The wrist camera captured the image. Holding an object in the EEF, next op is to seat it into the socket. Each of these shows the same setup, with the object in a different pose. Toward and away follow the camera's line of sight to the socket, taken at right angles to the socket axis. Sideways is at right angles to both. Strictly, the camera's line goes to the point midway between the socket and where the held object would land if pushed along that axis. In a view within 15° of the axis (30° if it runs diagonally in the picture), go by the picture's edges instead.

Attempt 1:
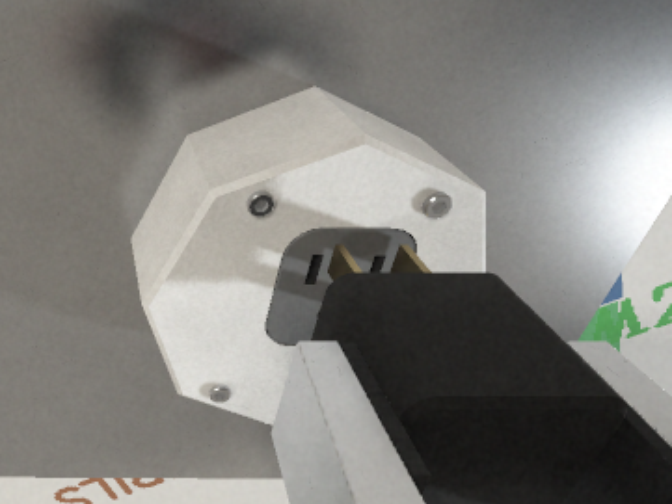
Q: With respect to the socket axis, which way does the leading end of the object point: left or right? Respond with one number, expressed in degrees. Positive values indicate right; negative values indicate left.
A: 0
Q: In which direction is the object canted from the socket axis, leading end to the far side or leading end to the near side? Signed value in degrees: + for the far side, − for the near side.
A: 0
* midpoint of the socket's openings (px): (337, 291)
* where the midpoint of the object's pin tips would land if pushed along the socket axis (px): (356, 275)
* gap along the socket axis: 1 mm

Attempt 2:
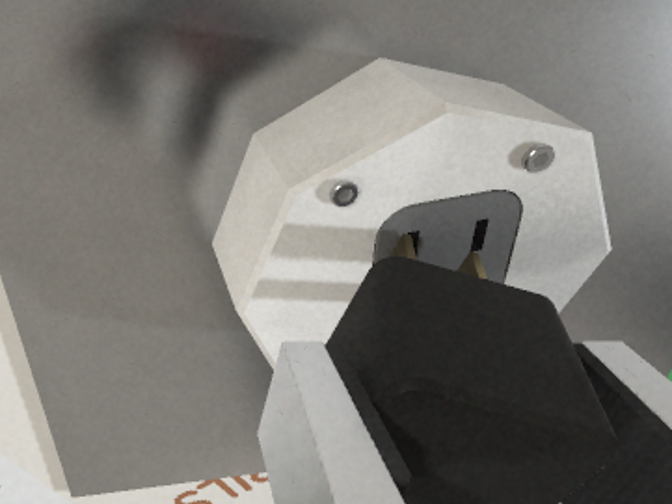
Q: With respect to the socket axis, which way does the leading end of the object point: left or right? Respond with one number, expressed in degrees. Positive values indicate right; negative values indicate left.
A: 13
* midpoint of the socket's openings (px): (441, 263)
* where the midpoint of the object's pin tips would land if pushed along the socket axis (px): (414, 271)
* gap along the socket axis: 2 mm

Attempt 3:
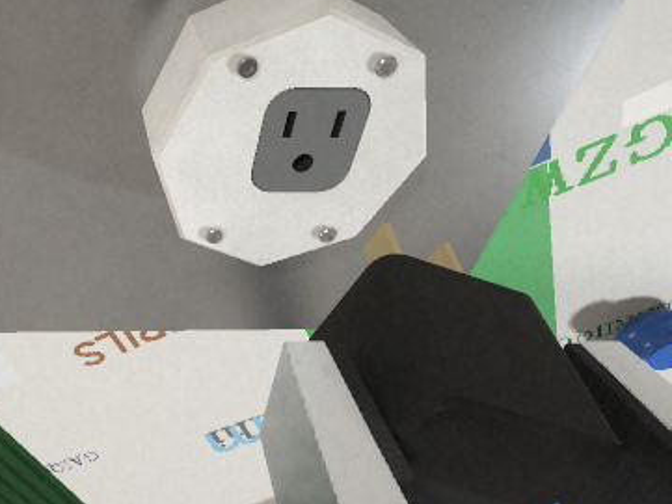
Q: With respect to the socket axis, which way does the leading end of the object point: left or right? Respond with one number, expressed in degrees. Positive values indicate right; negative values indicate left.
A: 6
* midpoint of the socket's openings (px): (308, 143)
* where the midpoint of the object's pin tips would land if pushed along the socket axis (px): (309, 136)
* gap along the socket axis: 55 mm

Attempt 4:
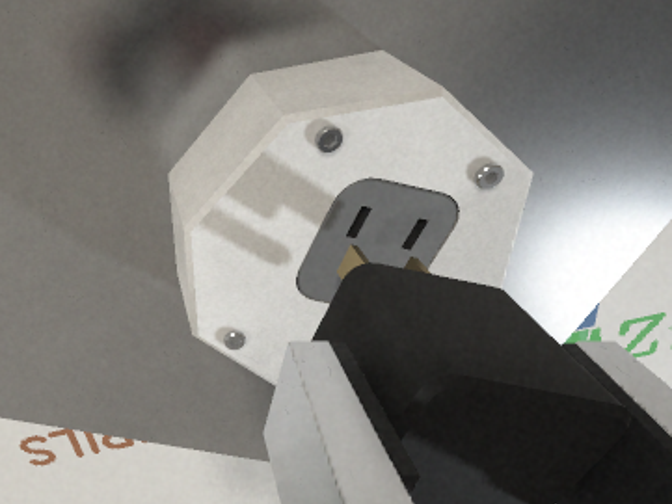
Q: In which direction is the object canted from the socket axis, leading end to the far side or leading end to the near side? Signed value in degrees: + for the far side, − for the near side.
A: 2
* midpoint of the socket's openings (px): (374, 249)
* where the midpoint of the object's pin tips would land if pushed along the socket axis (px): (350, 265)
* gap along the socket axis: 8 mm

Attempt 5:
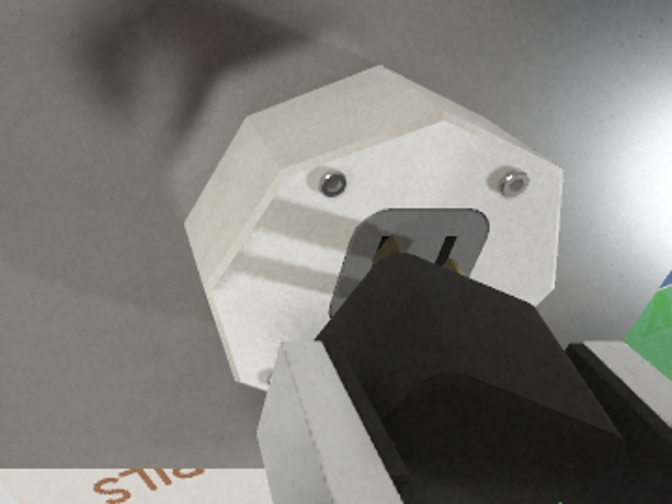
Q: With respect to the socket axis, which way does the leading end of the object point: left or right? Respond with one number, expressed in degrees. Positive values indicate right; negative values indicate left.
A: 8
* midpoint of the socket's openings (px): (405, 273)
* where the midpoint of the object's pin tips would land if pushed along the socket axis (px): (392, 273)
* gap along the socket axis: 2 mm
